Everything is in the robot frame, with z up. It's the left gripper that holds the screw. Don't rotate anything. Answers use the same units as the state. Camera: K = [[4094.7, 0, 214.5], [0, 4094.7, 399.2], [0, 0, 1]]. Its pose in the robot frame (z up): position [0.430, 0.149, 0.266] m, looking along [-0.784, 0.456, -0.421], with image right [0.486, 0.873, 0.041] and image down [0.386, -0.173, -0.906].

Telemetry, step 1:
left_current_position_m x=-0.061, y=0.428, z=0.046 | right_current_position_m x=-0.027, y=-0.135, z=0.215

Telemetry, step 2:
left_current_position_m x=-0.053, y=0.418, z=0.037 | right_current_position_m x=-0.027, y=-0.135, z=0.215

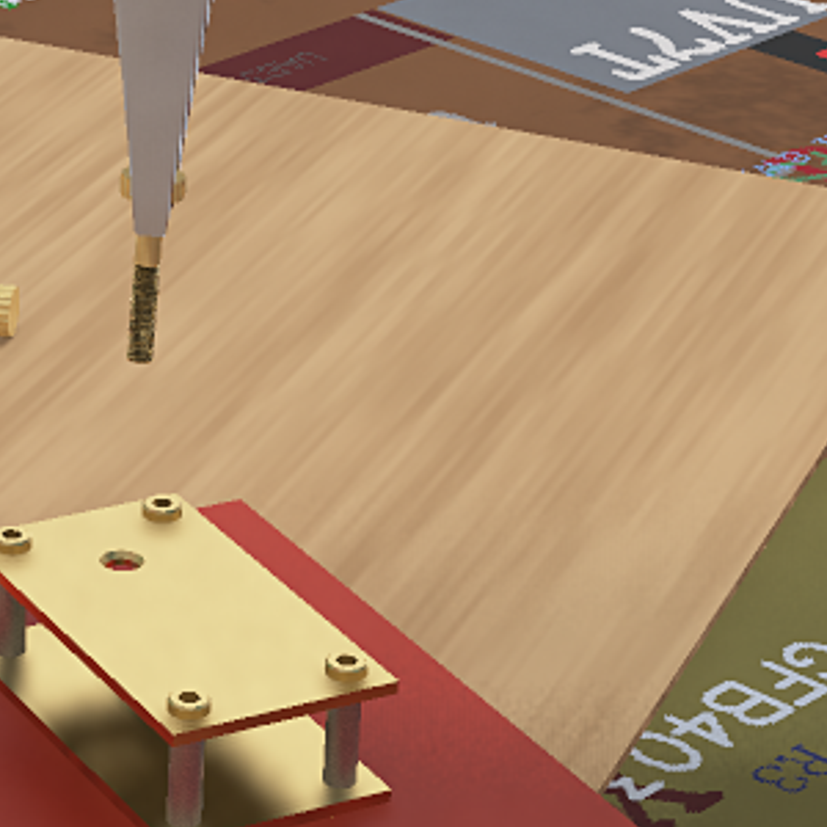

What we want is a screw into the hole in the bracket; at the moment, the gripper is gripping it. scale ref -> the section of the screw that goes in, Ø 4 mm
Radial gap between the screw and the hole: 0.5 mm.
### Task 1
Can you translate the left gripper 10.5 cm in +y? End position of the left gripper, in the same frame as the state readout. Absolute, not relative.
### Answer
x=-0.053, y=0.523, z=0.037
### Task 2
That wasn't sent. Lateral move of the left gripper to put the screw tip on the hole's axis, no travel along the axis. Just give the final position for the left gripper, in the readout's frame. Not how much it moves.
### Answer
x=-0.054, y=0.417, z=0.037
